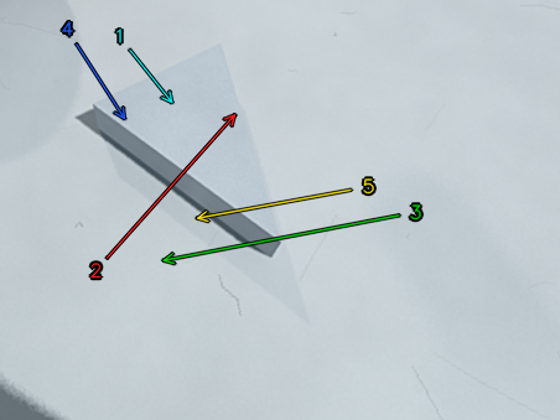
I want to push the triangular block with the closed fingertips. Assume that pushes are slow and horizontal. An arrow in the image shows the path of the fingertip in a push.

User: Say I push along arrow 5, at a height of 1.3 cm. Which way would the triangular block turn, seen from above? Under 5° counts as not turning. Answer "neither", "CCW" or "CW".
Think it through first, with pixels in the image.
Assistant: The push goes from (351, 189) to (197, 218).
In the image, it goes mostly left.
The center of mass is at (194, 134). Projected to the push's height, it's at (194, 128).
The push's line passes below the center of mass.
Pushing left, below the center of mass, turns it clockwise.
Answer: CW
